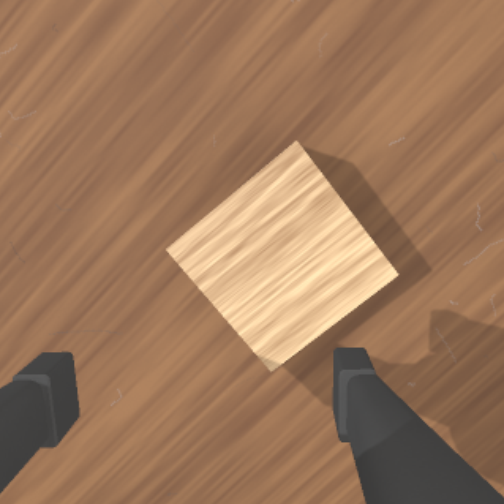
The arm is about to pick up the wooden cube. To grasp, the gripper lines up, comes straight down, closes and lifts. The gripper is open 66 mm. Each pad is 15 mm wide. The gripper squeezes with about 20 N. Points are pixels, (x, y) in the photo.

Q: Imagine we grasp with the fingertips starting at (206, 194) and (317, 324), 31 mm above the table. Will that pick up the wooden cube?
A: Yes
